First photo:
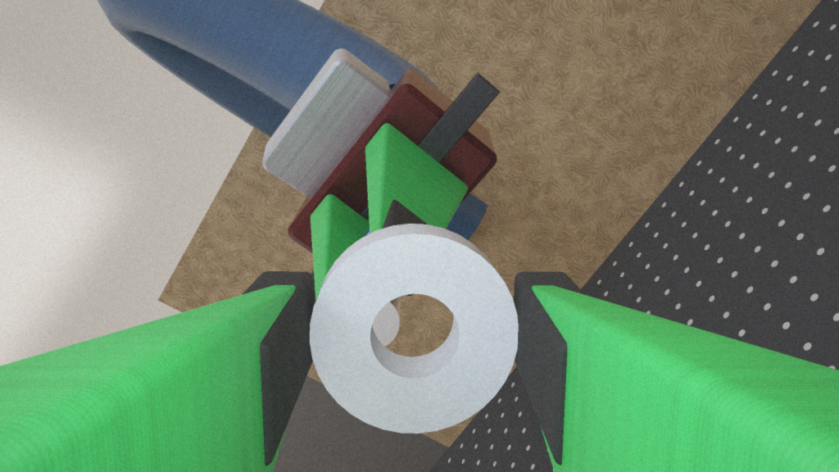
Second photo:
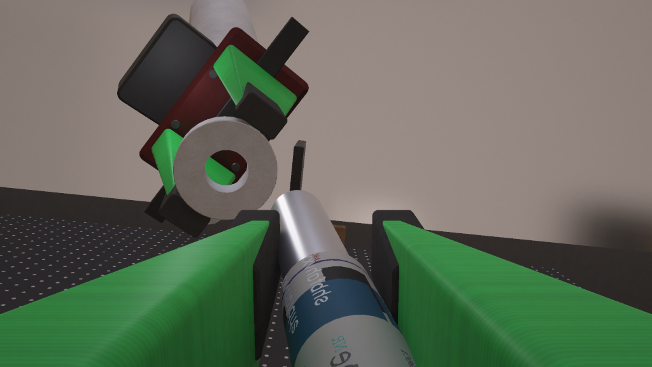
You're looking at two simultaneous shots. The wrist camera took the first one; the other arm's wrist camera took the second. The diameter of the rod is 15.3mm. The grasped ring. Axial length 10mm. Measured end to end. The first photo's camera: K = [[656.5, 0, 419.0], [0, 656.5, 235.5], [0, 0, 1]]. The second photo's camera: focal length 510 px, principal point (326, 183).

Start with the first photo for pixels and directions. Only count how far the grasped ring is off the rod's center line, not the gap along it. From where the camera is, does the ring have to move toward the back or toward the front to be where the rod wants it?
back

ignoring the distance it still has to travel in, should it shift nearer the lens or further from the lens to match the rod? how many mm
further from the lens, 17 mm

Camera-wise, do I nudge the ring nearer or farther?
farther

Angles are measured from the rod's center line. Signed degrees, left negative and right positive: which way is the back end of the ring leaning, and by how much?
+2°

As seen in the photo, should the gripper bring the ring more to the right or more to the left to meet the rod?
It should bring it more to the left.

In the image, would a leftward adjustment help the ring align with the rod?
Yes
